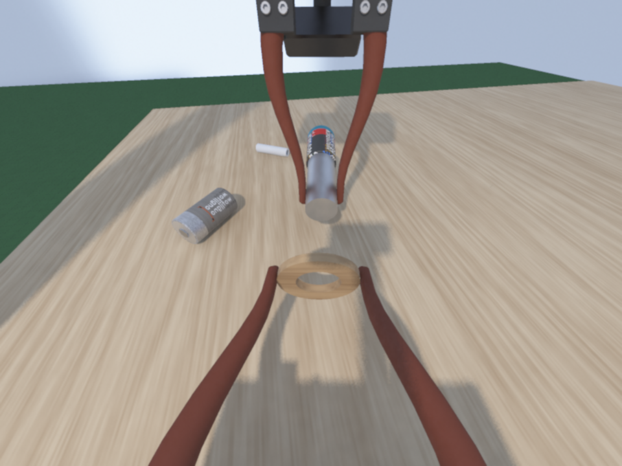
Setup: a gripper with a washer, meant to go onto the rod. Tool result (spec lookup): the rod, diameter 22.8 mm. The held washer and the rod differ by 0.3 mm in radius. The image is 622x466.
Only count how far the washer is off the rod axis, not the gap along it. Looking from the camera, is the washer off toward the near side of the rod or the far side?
Near side
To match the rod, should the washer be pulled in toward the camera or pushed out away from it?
Pushed out
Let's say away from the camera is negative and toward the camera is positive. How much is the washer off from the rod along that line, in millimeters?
+6.9 mm
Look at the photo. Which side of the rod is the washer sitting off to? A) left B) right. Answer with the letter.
A
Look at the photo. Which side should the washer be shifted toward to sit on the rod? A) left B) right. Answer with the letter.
B
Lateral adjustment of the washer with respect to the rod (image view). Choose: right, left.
Right
